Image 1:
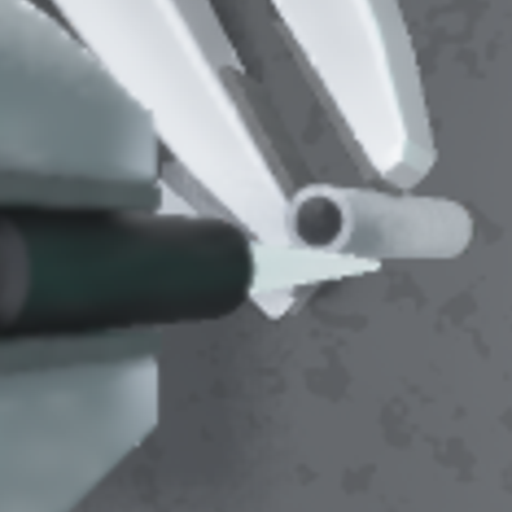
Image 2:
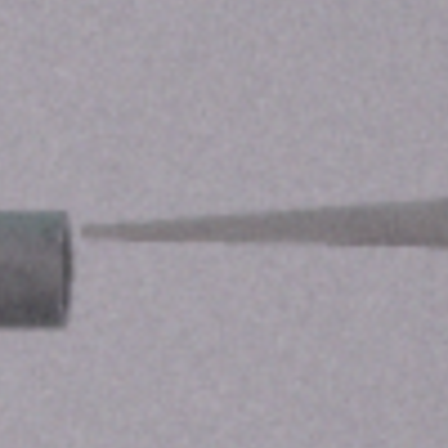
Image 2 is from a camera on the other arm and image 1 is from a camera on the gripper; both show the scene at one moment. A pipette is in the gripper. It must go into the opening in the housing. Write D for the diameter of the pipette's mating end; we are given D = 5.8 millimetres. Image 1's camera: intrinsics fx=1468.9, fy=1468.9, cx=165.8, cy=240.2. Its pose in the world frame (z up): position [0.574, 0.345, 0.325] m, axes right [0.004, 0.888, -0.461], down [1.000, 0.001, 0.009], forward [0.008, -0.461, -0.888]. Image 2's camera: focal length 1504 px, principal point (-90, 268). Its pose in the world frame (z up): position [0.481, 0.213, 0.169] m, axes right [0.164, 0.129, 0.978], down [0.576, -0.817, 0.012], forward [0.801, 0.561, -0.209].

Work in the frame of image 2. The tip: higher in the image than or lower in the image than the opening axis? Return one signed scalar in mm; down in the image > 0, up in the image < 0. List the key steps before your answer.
Tip at (82, 232), opening at (65, 270)
Gap along the axis ≈ 0.2 mm
Pushed straight in, it lands at (80, 232)
Its miss has a component of 37.8 px up in the image
Scale that way ≈ 12.8 px/mm
Offset = 37.8 / 12.8 = 3.0 mm
Answer: -3.0
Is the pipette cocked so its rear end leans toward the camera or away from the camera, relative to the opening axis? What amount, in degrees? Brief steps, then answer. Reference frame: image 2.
If it were straight, the pipette would be seen about 83° from end-on
It's seen about 85° from end-on
Its rear end leans 85 - 83 = 2° away from the camera, so its tip points toward the camera
Answer: away, 2°
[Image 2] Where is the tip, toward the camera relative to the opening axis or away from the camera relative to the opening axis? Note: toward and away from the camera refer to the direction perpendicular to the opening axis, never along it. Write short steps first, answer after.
Image 2: tip at (82, 232), opening at (65, 270)
Image 1: tip at (375, 265), opening at (318, 221)
Let g be the gap along the axis, d the offset away from image 2's camera, and s the offset downward in image 2
s ≈ -3.0 mm
In image 2 it looks 1.3 mm out along the axis: 0.99 g + 0.13 d = 1.3
In image 1 it looks 4.8 mm across the axis (down is positive): 0.77 d + 0.63 s = 4.8
Solving: g = 0.2 mm, d = 8.7 mm
Answer: away
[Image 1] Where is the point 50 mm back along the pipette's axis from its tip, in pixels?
(203, 268)
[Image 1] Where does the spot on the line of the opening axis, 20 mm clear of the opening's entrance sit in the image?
(249, 217)
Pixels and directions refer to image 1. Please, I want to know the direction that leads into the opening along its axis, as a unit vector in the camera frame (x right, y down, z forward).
[0.47, 0.01, 0.88]
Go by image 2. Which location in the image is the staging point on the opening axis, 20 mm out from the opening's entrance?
(341, 273)
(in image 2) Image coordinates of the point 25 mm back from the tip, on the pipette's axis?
(405, 223)
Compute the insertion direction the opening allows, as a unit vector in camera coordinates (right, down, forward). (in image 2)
[-0.97, -0.01, 0.23]
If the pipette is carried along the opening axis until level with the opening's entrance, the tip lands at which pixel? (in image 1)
(375, 265)
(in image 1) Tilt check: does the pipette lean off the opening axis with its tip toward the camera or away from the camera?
away
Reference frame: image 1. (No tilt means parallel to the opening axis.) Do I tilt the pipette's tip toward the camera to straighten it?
Yes.
